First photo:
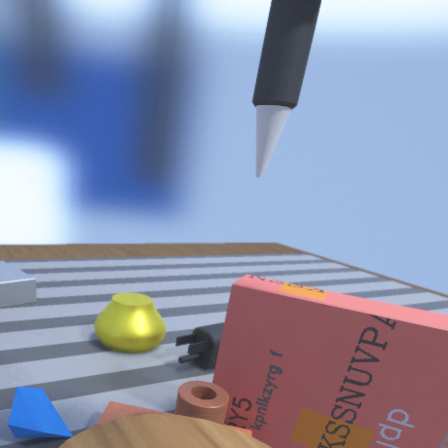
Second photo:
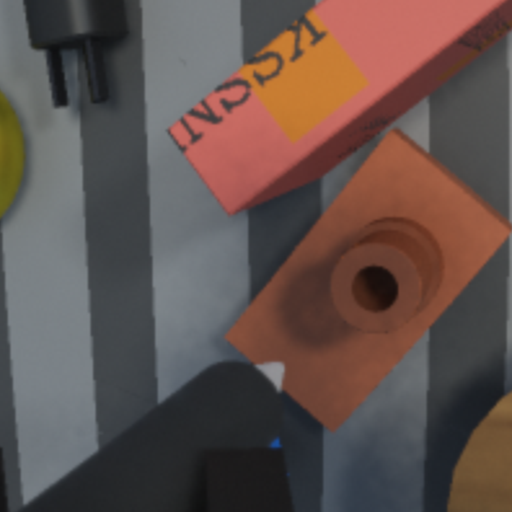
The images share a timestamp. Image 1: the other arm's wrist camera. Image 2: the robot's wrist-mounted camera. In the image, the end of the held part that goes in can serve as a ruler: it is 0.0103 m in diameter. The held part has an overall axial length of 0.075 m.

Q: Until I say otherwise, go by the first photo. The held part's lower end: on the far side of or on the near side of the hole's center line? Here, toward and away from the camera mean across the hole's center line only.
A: far side
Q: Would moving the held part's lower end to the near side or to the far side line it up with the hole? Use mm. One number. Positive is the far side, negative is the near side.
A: -3.0
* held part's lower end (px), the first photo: x=258, y=177
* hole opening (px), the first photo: x=203, y=392
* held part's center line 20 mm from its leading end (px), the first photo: x=274, y=103
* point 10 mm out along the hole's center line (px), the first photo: x=207, y=372
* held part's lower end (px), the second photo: x=277, y=368
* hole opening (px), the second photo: x=374, y=289
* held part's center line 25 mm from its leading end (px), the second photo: x=222, y=421
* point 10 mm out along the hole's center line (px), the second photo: x=366, y=298
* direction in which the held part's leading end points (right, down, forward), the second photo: [0.39, -0.15, 0.91]
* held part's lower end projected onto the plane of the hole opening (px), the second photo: x=376, y=267
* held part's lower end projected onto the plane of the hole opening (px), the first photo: x=214, y=391
